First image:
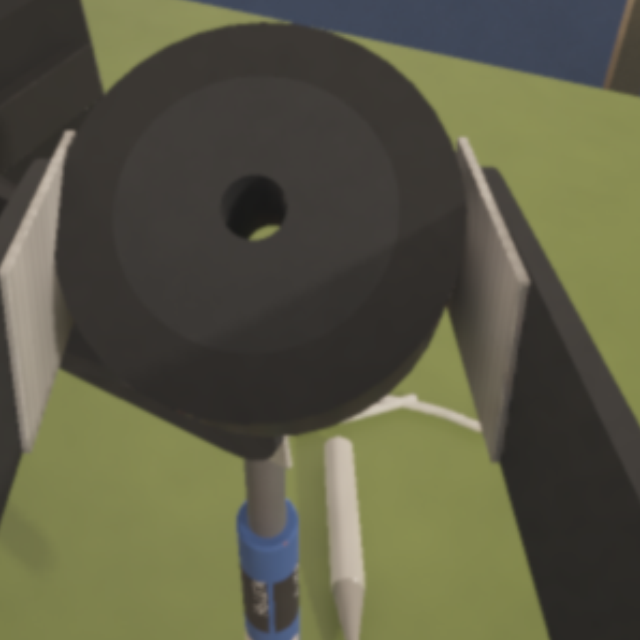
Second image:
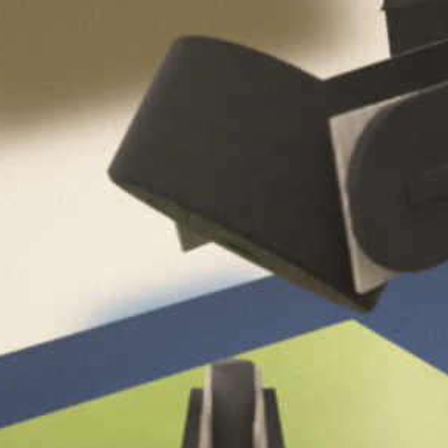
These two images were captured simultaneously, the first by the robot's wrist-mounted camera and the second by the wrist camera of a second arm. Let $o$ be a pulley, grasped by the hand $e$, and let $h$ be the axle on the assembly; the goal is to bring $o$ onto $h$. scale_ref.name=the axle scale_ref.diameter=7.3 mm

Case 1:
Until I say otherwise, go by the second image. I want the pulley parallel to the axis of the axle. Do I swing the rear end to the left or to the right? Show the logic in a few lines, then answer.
Leading end at [238, 248]
20 mm back along its center line: [295, 137]
If it were straight, that would be at [238, 118]
The difference has a component of 58.5 px to the right
At about 6.35 px/mm, that's 58.5 / 6.35 = 9.2 mm
Its rear end leans asin(9.2 / 20) = 27° that way, so its leading end points to the left
Answer: left

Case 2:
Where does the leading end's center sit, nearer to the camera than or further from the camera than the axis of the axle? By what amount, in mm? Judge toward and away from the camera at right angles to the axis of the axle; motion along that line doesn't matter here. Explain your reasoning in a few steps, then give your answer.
The second image: leading end at [238, 248], axle at [233, 365]
The first image: leading end at [272, 253], axle at [257, 327]
Let g be the gap along the axis, d the offset away from the second image's camera, and s the offset to the right in the second image
s ≈ 0.8 mm
In the second image it looks 19.0 mm out along the axis: 0.94 g + 0.34 d = 19.0
In the first image it looks 2.5 mm across the axis (right is positive): 0.81 d - 0.59 s = 2.5
Solving: g = 18.9 mm, d = 3.7 mm
Answer: 3.7 mm further

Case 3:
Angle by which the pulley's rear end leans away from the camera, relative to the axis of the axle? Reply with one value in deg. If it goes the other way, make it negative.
13

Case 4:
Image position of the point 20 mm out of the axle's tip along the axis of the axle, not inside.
[233, 244]

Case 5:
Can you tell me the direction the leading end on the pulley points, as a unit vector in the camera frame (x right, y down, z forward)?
[-0.46, 0.89, 0.06]

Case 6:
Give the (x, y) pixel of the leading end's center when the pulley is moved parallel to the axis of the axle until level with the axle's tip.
[238, 357]

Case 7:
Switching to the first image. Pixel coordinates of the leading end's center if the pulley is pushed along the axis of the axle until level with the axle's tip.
[275, 342]

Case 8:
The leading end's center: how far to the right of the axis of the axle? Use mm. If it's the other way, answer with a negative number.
2.6

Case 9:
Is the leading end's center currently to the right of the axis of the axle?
yes

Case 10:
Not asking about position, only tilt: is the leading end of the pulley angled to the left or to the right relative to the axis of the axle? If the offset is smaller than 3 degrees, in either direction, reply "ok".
right

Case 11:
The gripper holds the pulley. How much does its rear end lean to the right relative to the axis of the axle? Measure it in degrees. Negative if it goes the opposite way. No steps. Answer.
-6
